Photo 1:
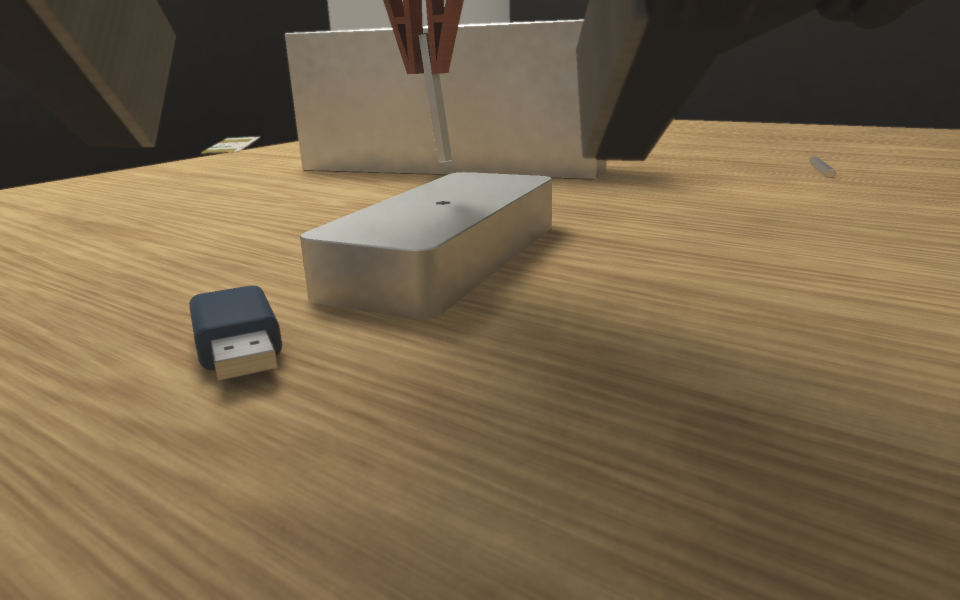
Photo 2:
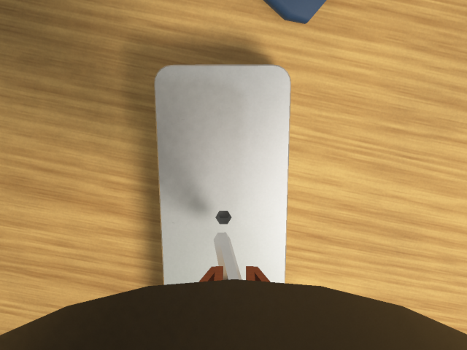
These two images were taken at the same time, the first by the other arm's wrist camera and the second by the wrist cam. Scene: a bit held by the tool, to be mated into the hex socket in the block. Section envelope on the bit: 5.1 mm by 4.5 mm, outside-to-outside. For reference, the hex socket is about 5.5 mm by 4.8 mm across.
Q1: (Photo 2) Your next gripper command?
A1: Tilt the bit's rear end 7° left, pivoting on its leading end. Shift the bit 2.4 mm closer to the camera. Then slide it straight in.
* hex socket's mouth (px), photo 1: (443, 202)
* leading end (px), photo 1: (445, 161)
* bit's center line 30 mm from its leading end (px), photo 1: (430, 62)
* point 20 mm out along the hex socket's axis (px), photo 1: (439, 139)
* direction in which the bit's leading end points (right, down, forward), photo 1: [0.14, 0.94, 0.30]
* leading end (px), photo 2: (221, 238)
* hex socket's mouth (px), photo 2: (223, 217)
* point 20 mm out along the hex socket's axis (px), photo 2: (221, 240)
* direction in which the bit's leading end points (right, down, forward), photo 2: [-0.12, -0.26, 0.96]
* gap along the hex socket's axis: 12.9 mm
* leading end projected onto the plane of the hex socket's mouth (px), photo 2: (222, 224)
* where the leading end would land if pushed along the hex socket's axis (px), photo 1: (447, 201)
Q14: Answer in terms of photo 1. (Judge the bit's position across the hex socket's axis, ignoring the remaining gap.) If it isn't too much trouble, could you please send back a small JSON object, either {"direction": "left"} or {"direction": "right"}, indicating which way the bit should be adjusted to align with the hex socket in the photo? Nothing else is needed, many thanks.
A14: {"direction": "left"}
